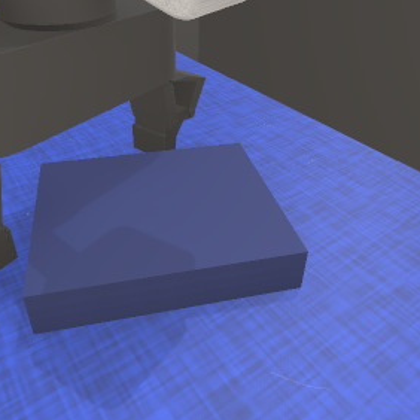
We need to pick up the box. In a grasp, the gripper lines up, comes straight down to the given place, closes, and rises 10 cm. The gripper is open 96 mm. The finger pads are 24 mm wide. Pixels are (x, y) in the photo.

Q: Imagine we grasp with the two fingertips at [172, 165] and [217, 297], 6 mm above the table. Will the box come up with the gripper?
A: Yes.
